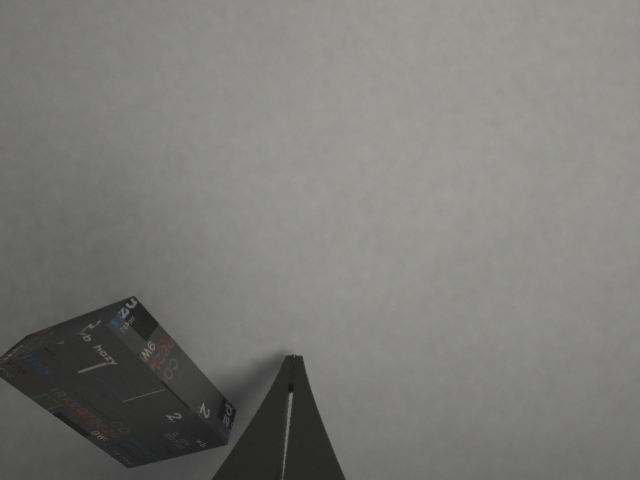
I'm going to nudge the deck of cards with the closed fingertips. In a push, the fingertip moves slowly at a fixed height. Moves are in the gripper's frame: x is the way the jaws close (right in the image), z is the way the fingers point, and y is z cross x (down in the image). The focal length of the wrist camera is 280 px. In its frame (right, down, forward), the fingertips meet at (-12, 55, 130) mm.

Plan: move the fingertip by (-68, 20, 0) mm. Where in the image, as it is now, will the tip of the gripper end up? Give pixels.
(158, 385)

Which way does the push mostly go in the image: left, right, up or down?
left

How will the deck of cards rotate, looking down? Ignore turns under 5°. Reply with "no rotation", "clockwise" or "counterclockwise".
no rotation
